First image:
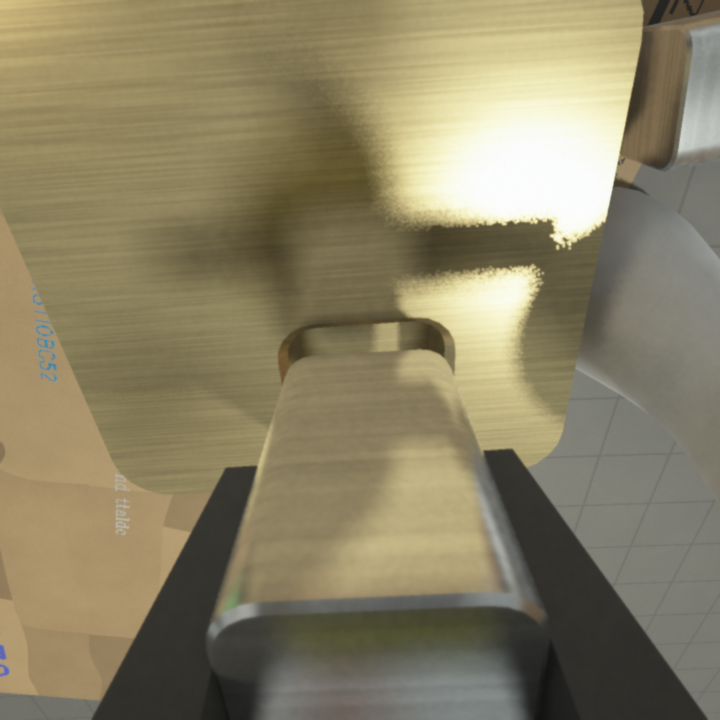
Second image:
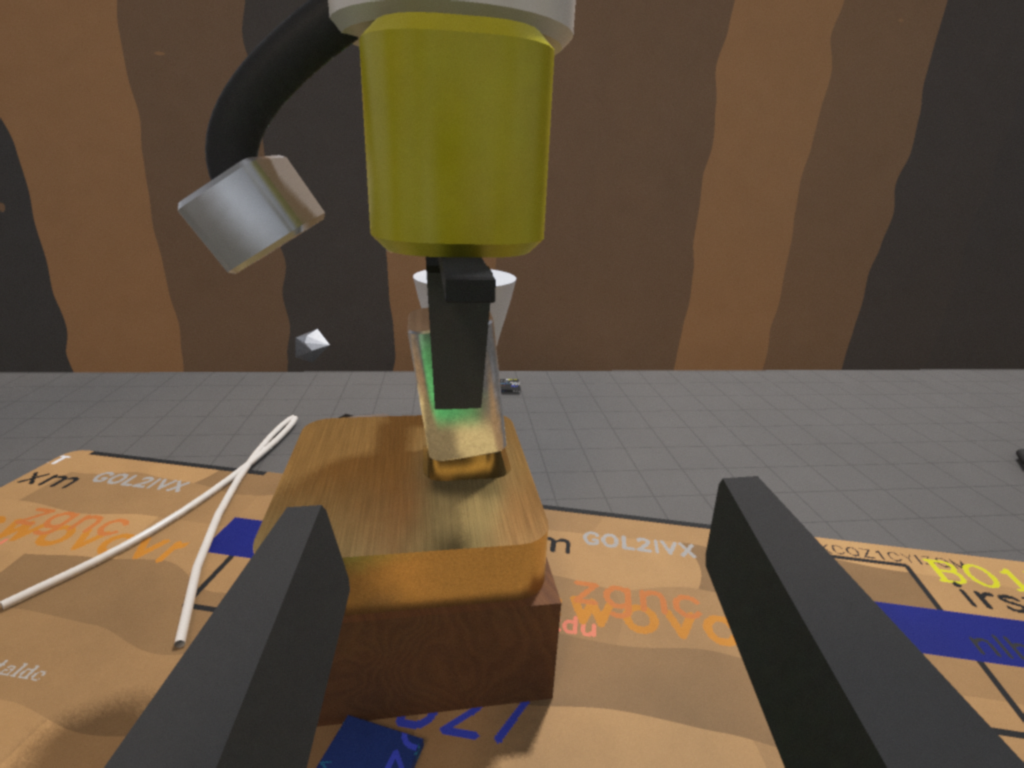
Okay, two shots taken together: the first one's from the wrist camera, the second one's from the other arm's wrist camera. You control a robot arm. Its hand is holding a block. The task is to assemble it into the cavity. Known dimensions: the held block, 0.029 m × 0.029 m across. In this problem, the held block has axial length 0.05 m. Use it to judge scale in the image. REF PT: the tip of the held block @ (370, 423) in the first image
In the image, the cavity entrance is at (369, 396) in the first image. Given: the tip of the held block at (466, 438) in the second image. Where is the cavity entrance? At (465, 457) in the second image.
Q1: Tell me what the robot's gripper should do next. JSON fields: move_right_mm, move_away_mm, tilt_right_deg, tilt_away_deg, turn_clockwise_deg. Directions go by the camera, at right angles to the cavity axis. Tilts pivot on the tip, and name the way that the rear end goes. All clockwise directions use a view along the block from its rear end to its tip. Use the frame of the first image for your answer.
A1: {"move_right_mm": 0.1, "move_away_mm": -0.2, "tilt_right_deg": 1, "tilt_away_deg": 7, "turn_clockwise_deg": 0}

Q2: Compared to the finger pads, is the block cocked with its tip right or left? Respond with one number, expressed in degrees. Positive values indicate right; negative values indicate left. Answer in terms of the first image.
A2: 1

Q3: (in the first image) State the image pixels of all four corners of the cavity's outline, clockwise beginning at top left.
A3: (282, 335), (447, 323), (443, 448), (302, 457)

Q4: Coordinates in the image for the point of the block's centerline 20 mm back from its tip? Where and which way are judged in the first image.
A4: (373, 497)

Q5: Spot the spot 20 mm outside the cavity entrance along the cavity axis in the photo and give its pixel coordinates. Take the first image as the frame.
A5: (375, 469)

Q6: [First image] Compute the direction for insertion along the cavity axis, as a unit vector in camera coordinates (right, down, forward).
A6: [-0.03, -0.53, 0.85]

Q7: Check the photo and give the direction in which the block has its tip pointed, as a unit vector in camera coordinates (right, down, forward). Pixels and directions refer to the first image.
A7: [0.00, -0.42, 0.91]

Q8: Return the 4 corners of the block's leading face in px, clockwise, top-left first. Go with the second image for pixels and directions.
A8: (430, 427), (496, 417), (506, 451), (431, 462)

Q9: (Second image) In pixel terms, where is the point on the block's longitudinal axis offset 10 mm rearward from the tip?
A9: (463, 415)

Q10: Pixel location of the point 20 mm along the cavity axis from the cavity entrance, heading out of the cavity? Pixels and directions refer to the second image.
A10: (465, 410)

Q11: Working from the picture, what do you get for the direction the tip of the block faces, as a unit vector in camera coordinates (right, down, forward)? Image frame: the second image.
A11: [0.09, 0.91, 0.41]

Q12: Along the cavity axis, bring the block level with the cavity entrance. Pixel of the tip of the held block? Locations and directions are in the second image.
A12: (466, 457)

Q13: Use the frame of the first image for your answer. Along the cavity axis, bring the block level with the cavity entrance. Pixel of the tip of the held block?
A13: (368, 396)
